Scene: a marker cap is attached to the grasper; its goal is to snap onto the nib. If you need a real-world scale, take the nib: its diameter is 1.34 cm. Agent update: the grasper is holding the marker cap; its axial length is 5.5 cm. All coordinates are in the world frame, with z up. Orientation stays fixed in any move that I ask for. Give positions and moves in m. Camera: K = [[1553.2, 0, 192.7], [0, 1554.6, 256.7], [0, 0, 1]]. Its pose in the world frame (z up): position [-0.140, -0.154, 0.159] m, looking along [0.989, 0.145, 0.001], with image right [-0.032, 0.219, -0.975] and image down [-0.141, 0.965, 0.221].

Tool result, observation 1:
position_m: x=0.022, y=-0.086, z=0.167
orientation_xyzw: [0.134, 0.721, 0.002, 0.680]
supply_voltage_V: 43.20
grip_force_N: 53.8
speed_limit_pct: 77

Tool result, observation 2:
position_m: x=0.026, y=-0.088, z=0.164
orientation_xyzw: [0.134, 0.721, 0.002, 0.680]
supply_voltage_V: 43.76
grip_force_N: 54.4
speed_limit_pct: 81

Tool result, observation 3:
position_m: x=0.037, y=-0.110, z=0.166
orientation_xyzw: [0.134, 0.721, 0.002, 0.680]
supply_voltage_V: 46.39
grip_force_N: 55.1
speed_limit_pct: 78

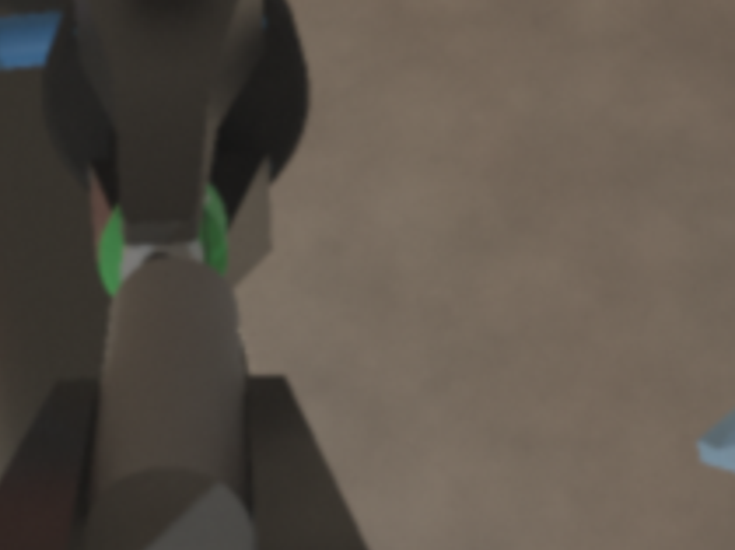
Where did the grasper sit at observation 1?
x=0.022, y=-0.086, z=0.167
